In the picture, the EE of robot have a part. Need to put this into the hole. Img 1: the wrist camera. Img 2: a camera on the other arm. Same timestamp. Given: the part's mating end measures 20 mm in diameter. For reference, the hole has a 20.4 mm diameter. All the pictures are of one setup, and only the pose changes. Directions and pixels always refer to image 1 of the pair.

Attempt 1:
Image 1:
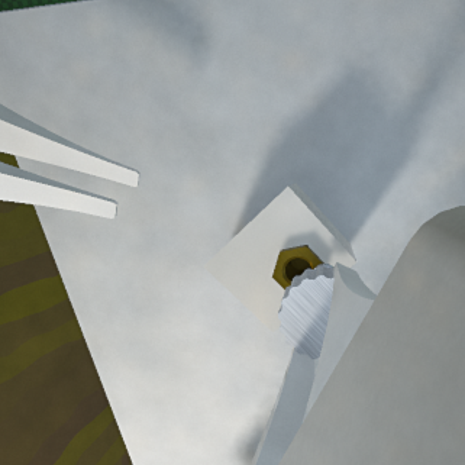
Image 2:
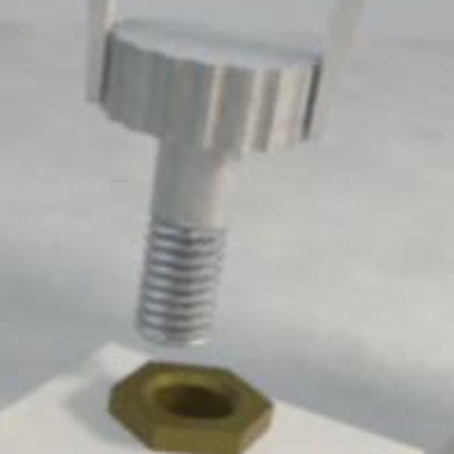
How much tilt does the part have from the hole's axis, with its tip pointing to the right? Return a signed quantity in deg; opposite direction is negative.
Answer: 0
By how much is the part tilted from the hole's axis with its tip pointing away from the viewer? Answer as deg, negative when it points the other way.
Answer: 0
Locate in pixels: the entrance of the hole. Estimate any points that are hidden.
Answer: [298, 271]

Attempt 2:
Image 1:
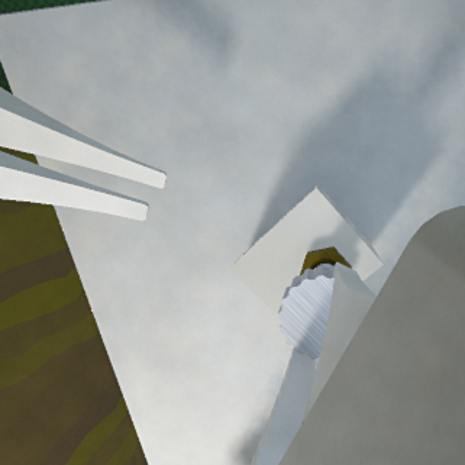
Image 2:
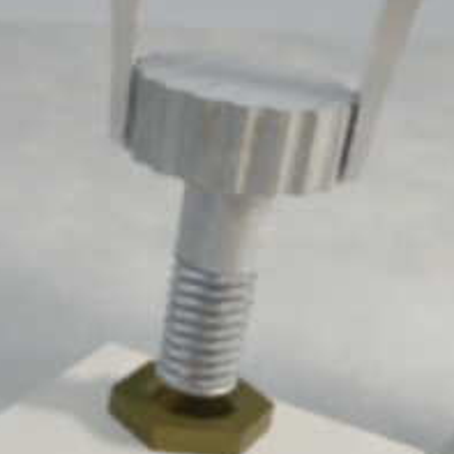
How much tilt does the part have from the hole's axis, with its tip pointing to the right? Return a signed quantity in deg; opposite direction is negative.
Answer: 0
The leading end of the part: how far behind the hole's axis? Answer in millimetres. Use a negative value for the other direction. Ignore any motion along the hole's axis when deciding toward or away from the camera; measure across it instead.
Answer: -0.1
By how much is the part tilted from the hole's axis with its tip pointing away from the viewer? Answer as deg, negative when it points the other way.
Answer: 0
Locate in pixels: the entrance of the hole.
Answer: [325, 274]
